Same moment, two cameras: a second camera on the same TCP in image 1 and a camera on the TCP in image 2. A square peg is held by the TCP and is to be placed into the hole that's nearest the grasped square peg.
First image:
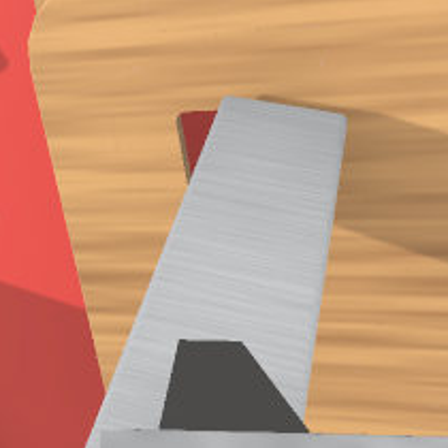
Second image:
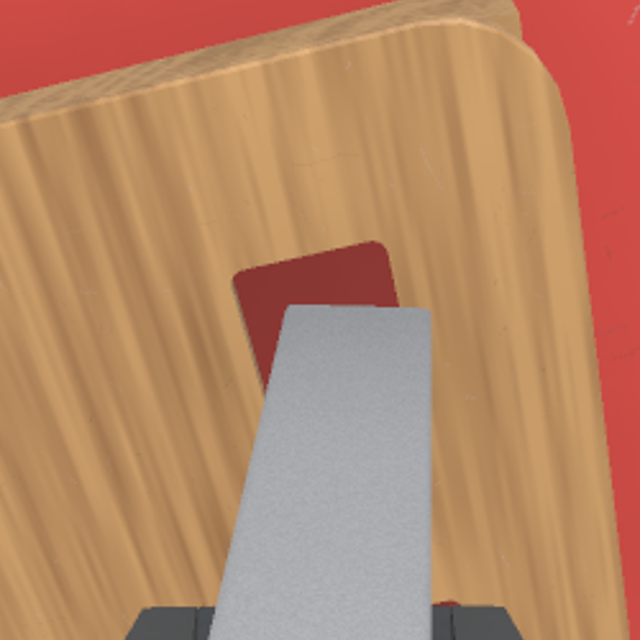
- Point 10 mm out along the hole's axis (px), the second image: [324, 367]
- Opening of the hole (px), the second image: [324, 330]
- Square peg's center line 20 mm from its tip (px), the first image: [254, 247]
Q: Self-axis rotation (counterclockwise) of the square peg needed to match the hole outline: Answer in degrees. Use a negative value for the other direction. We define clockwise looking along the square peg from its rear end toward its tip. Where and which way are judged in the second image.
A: +13.1
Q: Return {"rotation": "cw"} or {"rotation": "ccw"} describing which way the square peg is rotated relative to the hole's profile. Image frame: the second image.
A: {"rotation": "cw"}
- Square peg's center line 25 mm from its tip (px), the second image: [346, 476]
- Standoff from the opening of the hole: 2.5 mm
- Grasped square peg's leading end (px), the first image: [278, 157]
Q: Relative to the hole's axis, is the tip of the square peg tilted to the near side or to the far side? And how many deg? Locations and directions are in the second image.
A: 0.9° to the far side
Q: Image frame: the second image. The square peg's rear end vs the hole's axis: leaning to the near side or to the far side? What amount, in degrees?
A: 0.9° to the near side
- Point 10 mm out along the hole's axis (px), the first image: [235, 203]
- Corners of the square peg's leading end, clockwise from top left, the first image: [222, 94], [348, 115], [332, 217], [214, 195]
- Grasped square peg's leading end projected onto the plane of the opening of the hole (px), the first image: [280, 148]
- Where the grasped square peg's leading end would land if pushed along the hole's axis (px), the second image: [357, 365]
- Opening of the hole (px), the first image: [246, 166]
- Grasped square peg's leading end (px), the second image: [357, 375]
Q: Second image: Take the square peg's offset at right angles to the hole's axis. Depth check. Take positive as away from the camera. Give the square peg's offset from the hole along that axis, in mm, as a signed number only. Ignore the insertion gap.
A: +4.5
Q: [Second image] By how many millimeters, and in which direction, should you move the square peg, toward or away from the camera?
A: 4.5 mm toward the camera
